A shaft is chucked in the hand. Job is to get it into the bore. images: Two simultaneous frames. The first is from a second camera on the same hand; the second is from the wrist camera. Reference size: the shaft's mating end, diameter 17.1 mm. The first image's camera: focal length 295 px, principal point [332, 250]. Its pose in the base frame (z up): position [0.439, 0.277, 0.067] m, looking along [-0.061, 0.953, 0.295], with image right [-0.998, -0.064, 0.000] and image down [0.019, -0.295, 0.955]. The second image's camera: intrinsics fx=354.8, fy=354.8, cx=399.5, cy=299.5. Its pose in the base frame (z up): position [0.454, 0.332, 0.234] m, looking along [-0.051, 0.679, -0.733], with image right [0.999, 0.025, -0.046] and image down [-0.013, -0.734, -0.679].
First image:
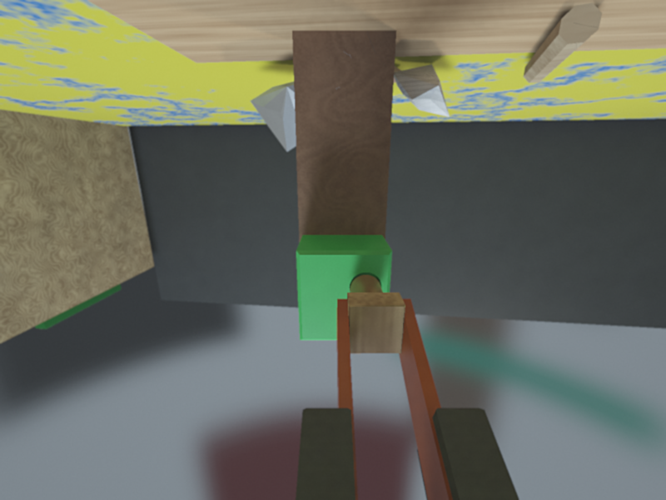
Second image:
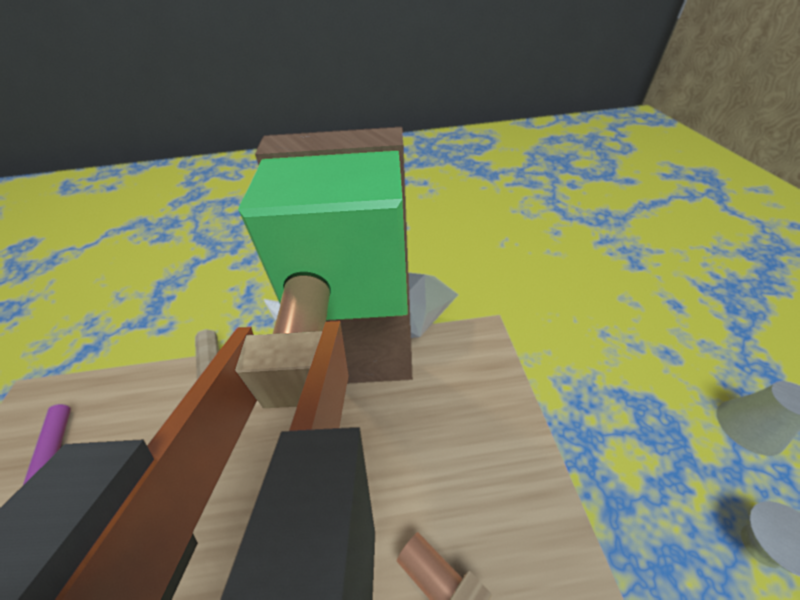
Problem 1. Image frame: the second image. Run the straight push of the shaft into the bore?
Yes. It's lined up and straight, so slide it straight in.
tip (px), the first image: [365, 289]
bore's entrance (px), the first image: [365, 287]
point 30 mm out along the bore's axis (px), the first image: [372, 314]
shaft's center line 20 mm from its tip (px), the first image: [369, 306]
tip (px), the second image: [307, 292]
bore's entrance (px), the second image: [307, 288]
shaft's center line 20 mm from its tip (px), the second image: [299, 333]
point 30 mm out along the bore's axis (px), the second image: [294, 352]
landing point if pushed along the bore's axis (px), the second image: [308, 288]
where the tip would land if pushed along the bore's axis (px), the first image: [365, 287]
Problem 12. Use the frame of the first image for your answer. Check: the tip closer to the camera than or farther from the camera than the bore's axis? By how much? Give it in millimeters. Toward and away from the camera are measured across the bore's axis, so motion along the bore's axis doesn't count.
0.1 mm farther
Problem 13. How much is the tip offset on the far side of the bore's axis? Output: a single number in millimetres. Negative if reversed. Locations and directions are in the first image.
+0.1
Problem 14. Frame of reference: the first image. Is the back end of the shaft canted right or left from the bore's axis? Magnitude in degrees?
0.2° right
